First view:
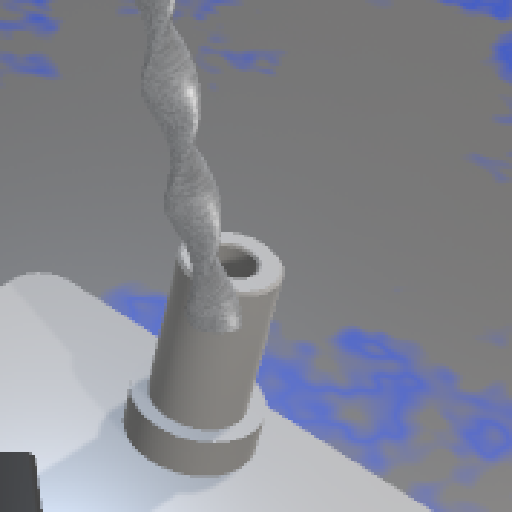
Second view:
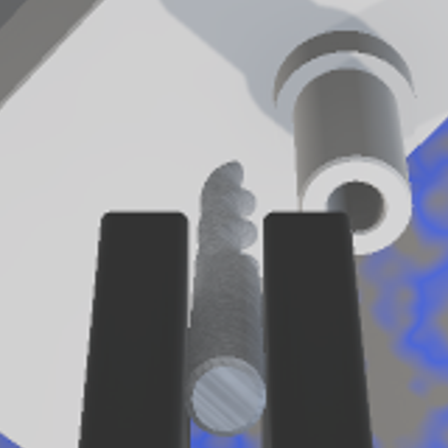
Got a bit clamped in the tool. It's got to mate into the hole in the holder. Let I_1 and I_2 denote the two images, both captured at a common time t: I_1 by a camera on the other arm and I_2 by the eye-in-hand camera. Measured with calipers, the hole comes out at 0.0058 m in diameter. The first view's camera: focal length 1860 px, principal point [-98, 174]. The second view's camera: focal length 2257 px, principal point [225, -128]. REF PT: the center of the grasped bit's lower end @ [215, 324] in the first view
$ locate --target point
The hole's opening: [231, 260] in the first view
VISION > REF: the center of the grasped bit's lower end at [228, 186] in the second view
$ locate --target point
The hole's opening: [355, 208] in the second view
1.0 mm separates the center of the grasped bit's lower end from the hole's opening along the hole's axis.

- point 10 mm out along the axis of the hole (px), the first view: [249, 184]
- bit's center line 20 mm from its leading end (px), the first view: [184, 165]
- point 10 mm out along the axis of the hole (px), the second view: [360, 261]
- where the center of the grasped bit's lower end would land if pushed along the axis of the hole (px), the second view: [228, 181]
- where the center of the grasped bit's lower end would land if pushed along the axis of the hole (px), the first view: [213, 332]
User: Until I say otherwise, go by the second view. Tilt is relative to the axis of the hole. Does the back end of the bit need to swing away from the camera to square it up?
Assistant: Yes
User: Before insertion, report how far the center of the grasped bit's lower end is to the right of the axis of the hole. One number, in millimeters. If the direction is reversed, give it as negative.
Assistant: -12.5
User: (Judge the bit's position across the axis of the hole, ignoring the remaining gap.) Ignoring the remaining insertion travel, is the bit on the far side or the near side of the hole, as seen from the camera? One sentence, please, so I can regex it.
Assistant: It is on the near side.
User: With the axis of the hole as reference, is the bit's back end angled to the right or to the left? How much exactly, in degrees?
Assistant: right, 1°
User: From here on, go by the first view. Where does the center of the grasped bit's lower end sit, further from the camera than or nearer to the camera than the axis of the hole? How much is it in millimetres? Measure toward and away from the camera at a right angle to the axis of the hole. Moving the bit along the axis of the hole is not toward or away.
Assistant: nearer, 13.0 mm
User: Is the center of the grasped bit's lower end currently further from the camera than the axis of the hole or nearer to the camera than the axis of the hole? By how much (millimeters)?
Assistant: nearer, 13.0 mm
